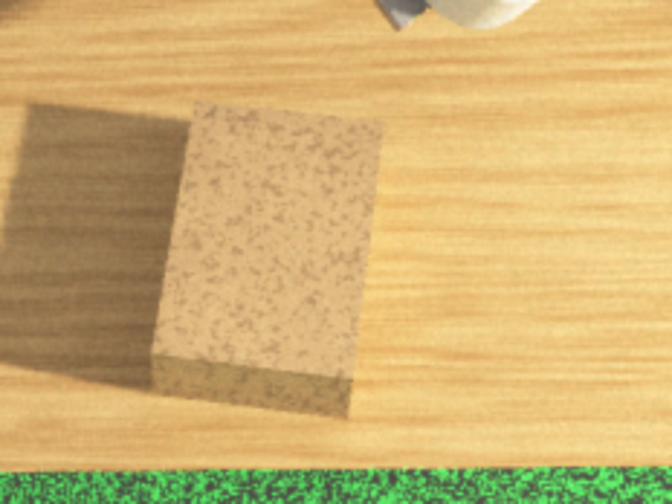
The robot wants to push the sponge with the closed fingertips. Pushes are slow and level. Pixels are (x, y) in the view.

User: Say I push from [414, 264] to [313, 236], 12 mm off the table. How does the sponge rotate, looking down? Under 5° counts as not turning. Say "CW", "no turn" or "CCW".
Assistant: CCW
